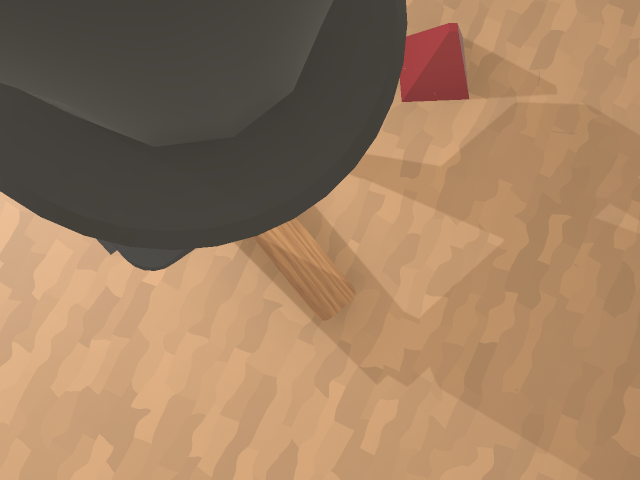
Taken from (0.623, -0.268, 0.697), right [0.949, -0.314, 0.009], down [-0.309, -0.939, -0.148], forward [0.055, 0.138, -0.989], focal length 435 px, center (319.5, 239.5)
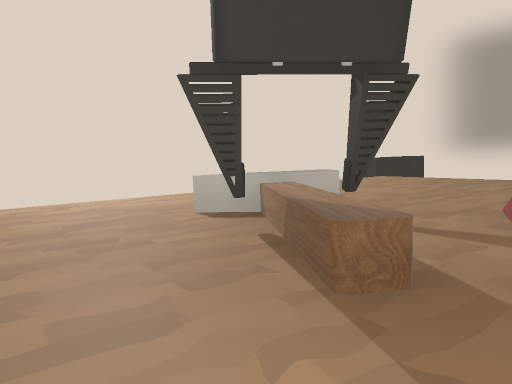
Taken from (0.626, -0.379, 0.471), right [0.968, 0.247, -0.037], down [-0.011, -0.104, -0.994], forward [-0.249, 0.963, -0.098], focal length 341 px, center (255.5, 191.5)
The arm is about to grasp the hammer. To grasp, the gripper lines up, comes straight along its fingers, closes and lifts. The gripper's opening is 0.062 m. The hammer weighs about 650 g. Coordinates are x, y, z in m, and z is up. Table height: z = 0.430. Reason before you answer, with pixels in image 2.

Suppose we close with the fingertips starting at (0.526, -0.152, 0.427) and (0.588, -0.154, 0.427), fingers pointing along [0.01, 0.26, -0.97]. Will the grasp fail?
Open fingertips: (202, 221) and (286, 222)
Their height above the table: -0.003 m
Way in: a finger hits the hammer at (285, 188).
Answer: Yes.
